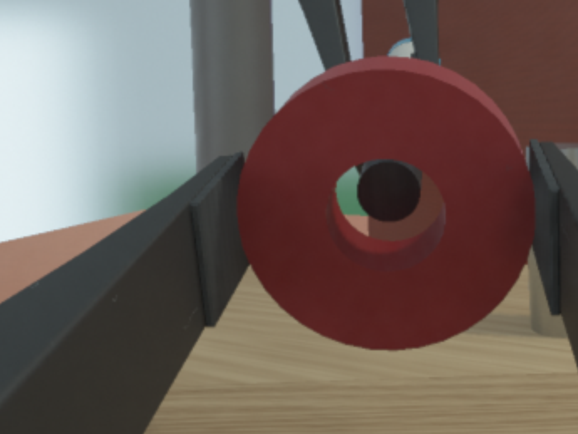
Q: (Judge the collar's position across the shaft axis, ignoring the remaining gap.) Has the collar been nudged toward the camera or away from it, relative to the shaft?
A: Toward it
